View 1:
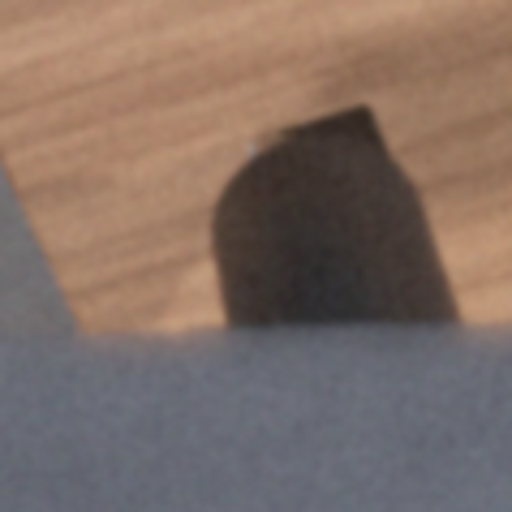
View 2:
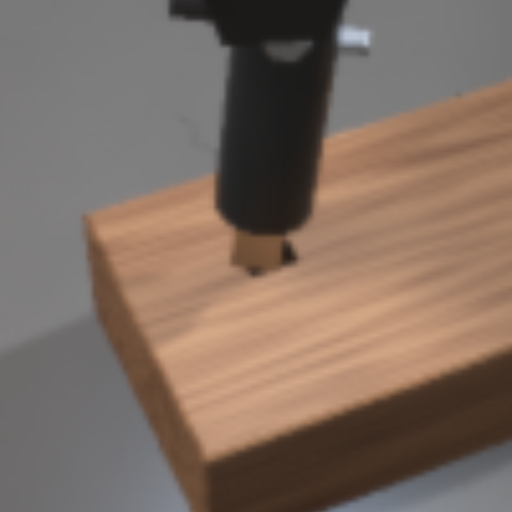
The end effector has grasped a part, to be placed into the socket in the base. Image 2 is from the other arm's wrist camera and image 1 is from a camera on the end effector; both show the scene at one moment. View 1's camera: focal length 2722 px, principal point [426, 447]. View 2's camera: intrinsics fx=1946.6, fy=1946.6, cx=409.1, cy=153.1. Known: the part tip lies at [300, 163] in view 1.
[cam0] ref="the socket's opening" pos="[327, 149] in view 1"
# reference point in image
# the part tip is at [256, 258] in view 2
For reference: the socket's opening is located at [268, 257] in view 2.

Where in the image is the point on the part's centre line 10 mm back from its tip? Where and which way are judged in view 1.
[323, 250]
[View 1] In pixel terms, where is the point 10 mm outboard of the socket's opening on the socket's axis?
[325, 243]
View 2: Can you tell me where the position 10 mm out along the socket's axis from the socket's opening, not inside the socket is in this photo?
[266, 188]
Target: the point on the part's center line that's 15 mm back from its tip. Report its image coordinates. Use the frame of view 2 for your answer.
[270, 149]
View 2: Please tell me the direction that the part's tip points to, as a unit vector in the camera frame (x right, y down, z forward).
[-0.14, 0.73, 0.67]
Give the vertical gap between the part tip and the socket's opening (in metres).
0.0005
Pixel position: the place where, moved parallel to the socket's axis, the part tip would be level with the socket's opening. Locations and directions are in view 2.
[256, 261]
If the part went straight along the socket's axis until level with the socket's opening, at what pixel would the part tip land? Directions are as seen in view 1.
[301, 159]
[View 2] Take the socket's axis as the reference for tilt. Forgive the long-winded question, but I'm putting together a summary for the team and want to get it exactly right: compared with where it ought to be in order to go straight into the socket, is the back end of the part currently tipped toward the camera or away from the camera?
Away
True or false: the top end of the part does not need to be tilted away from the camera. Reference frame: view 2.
True
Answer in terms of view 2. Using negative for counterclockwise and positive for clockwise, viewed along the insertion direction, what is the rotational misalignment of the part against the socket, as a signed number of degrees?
+27°
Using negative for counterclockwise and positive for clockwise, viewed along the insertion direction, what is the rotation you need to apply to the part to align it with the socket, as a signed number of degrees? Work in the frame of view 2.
-27°
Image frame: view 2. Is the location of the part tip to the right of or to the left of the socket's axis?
left
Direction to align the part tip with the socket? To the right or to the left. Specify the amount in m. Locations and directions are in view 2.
0.0013 m right
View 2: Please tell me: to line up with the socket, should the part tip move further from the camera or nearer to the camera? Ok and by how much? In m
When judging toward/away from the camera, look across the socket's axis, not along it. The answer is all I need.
0.0005 m further
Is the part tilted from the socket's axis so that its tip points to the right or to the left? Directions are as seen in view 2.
left
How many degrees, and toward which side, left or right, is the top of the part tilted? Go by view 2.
7 degrees, right
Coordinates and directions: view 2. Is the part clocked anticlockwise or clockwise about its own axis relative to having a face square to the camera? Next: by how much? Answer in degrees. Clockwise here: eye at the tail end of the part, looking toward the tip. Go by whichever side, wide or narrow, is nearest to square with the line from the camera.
Hard to tell from this view: probably between 7° clockwise and 25° anticlockwise. I'd look again from closer, or from another side.
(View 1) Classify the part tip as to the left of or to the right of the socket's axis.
left
